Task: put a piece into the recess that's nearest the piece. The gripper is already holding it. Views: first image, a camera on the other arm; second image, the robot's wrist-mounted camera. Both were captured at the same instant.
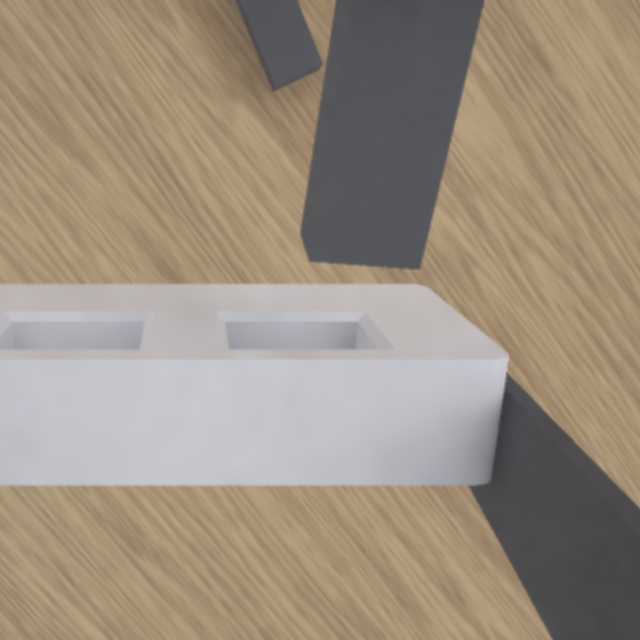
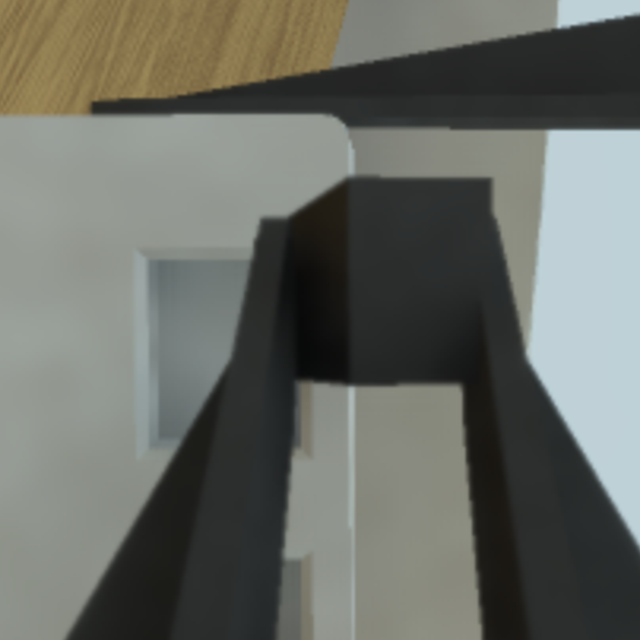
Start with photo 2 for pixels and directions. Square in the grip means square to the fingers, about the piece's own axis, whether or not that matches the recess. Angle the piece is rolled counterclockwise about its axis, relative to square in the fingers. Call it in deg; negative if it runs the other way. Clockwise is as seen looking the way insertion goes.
0
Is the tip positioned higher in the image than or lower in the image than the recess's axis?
higher
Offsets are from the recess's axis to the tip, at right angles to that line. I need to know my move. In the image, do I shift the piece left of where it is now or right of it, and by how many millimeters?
Left of it, 9.8 mm
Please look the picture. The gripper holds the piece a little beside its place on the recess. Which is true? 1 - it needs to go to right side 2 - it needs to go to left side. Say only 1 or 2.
2
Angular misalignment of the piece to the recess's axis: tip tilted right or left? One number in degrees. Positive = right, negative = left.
-11
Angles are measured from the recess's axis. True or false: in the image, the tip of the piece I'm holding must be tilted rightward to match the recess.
True
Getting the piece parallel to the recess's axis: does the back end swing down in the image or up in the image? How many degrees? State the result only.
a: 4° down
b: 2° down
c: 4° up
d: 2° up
a
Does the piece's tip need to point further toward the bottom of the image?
No
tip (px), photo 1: (357, 251)
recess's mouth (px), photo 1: (298, 328)
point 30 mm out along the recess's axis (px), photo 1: (308, 123)
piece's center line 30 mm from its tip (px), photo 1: (404, 9)
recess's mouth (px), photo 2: (223, 354)
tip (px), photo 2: (302, 307)
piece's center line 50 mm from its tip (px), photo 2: (392, 287)
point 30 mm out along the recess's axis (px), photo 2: (193, 378)
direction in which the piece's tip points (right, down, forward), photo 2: [-0.17, 0.03, 0.99]
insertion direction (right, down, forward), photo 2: [0.02, -0.04, 1.00]
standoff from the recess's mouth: 13.8 mm
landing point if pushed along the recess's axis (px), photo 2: (307, 302)
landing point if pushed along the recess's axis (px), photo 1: (350, 348)
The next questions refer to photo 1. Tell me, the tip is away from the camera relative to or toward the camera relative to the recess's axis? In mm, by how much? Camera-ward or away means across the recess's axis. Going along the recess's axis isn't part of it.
toward, 8.5 mm
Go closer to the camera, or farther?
Farther.
